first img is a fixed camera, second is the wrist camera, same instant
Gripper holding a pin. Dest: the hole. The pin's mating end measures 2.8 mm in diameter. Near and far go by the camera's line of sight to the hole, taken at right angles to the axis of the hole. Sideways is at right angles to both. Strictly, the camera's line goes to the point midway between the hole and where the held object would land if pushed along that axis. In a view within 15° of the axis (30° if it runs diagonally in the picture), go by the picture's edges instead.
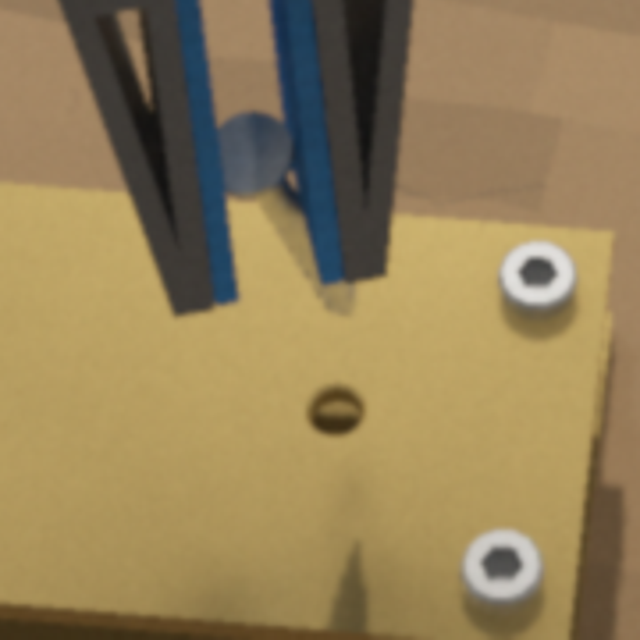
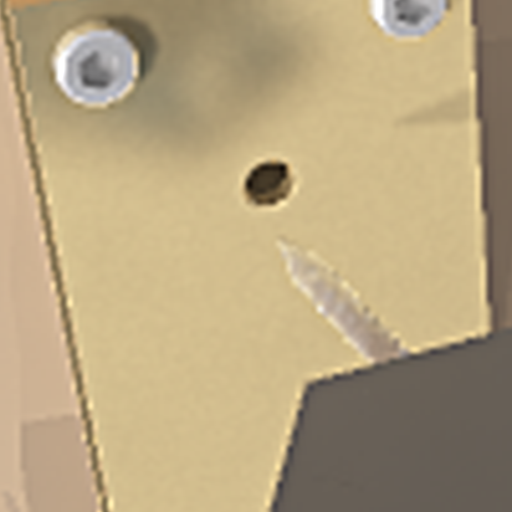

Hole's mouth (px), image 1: [335, 409]
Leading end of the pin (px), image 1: [351, 314]
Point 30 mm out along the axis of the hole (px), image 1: [320, 193]
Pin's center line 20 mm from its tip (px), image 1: [294, 224]
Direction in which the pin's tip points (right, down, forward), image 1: [0.14, 0.52, 0.84]
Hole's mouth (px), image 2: [270, 185]
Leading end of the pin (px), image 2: [279, 240]
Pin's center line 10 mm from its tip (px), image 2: [347, 312]
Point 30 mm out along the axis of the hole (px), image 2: [384, 384]
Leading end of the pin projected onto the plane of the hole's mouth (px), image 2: [245, 177]
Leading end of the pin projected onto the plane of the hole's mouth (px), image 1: [355, 388]
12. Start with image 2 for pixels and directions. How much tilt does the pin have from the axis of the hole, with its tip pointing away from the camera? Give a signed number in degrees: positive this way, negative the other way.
-12
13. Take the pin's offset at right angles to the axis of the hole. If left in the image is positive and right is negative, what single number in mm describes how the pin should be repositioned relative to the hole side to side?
-1.5 mm
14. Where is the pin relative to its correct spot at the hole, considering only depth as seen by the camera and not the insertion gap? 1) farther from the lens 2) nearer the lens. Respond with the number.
2
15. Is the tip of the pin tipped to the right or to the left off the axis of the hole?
Left
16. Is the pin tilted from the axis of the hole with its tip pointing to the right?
No
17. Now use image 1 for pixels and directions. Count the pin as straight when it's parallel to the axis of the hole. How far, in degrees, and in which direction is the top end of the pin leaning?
11° to the left
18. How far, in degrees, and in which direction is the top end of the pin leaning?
11° to the left
